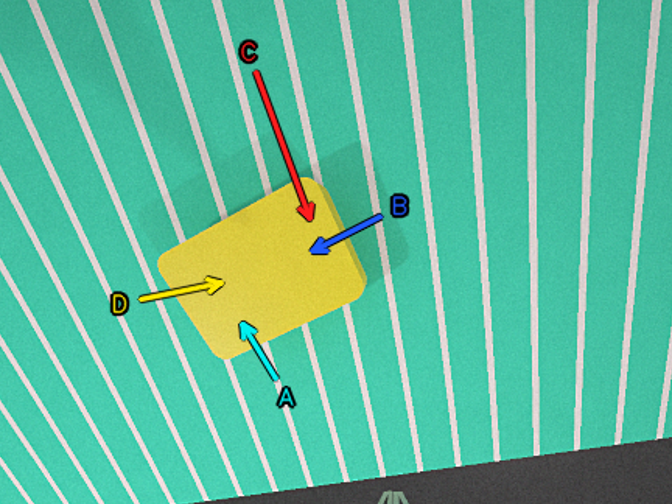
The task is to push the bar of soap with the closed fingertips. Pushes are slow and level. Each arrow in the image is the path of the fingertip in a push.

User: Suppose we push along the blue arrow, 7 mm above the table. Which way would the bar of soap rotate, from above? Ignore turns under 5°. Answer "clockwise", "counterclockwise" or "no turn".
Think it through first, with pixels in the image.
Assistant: The push goes from (380, 216) to (313, 250).
In the image, it goes mostly left.
The center of mass is at (269, 274).
The push's line passes through the center of mass.
Pushing left, through the center of mass, slides it with almost no turn.
Answer: no turn
